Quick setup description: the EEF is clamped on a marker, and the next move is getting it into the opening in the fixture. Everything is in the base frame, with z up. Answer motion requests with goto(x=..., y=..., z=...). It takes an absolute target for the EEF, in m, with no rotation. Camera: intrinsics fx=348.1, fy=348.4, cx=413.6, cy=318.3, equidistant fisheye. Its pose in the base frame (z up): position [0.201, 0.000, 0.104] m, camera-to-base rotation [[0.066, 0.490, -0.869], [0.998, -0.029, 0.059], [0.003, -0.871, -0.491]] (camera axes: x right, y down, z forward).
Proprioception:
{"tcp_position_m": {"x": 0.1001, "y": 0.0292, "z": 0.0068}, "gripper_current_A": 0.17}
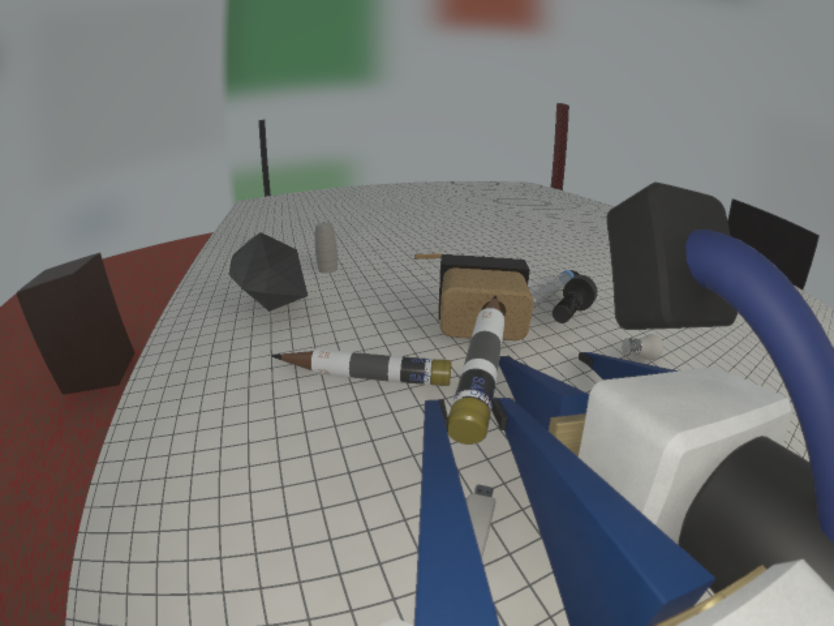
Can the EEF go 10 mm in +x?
goto(x=0.1101, y=0.0292, z=0.0068)
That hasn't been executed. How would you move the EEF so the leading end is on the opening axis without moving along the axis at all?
goto(x=0.1002, y=0.0295, z=-0.0052)
